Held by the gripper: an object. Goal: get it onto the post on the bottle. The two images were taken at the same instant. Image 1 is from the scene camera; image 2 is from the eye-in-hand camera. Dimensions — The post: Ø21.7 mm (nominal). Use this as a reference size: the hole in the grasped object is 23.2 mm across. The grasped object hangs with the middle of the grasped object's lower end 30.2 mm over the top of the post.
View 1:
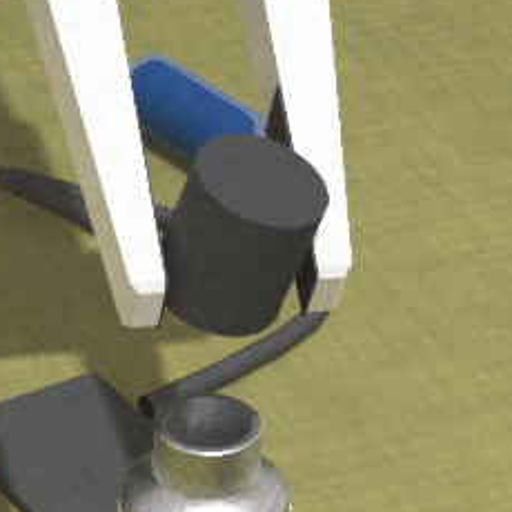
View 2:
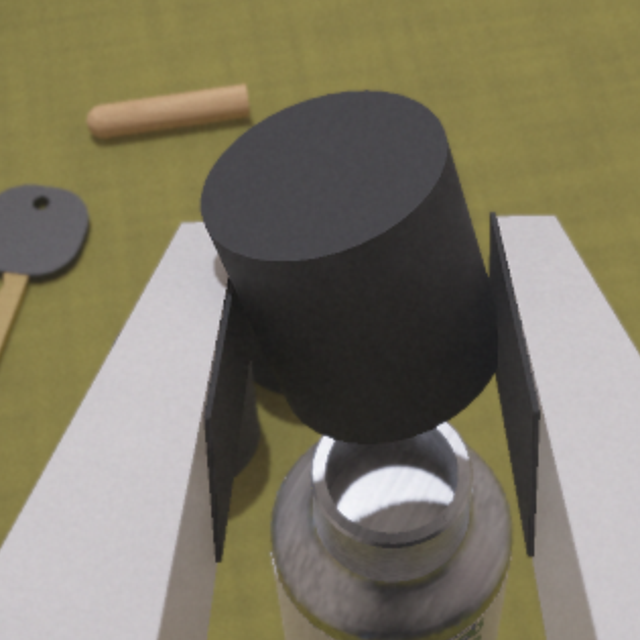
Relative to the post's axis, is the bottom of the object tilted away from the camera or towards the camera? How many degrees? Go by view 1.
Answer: 8° away
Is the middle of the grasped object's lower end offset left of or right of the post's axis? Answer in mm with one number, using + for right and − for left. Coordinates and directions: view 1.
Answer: 0
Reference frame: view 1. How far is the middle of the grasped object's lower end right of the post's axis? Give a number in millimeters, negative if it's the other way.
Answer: 0
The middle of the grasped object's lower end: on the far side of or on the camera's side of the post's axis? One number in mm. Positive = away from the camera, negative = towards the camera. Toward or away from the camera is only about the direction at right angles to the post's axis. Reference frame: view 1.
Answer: 1
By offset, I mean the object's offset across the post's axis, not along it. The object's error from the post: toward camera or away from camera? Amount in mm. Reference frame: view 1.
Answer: Away from camera, 1 mm.
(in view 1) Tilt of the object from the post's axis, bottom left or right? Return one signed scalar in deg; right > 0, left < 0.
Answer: -17
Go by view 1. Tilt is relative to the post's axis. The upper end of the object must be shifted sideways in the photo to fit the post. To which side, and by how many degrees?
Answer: Left, 17°
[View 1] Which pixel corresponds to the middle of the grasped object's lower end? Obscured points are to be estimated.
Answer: (213, 290)
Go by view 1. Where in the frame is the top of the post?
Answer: (208, 422)
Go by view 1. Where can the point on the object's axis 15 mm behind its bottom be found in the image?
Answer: (239, 232)
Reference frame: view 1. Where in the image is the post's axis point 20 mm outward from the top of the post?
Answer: (212, 337)
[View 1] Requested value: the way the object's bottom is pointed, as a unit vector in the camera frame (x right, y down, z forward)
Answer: [-0.28, 0.64, 0.71]
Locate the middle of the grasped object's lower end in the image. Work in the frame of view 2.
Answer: (391, 355)
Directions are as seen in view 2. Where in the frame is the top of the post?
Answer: (391, 470)
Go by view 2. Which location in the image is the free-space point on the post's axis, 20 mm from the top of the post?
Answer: (391, 394)
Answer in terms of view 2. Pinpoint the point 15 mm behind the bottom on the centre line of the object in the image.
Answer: (356, 262)
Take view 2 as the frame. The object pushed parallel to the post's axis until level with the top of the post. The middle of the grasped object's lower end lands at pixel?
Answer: (391, 476)
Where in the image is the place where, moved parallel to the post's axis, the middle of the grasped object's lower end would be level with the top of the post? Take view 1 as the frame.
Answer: (207, 419)
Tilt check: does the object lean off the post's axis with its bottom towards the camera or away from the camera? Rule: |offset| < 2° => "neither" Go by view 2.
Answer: towards
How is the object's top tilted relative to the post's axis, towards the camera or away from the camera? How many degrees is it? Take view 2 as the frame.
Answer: 12° away
